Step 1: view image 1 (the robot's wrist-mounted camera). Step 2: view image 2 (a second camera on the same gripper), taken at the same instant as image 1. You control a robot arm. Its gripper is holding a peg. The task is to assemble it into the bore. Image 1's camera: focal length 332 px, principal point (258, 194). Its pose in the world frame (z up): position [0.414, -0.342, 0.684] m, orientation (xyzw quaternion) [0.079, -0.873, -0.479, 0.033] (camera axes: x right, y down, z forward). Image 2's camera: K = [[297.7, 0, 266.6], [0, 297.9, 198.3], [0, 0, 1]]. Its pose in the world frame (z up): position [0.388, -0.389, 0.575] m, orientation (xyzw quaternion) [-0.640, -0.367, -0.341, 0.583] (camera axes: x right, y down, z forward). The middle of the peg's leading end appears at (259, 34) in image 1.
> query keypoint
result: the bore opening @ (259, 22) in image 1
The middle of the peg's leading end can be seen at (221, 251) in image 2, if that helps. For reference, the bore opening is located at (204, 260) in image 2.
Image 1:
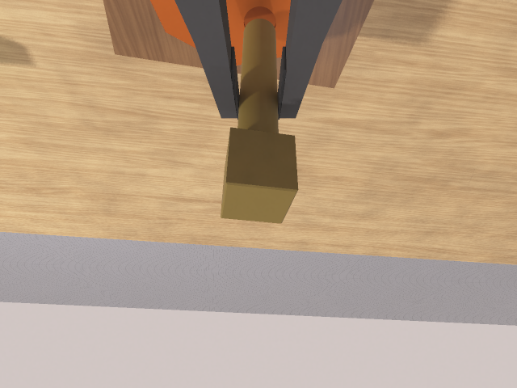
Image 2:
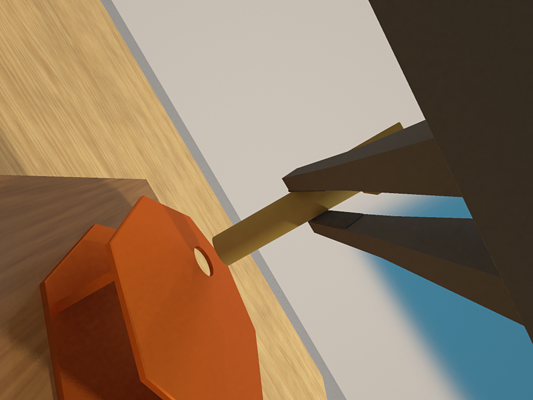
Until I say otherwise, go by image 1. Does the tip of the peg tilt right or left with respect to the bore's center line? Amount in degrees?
left, 0.2 deg

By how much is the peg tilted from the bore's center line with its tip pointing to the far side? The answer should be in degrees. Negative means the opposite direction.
0.3

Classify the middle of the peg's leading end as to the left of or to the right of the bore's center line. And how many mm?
right, 0.1 mm
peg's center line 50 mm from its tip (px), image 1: (258, 105)
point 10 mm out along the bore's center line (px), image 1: (259, 34)
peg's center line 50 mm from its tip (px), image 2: (311, 199)
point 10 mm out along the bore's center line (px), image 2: (221, 251)
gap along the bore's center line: 10.0 mm
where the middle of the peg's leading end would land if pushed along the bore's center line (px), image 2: (204, 260)
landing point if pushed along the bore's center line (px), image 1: (260, 22)
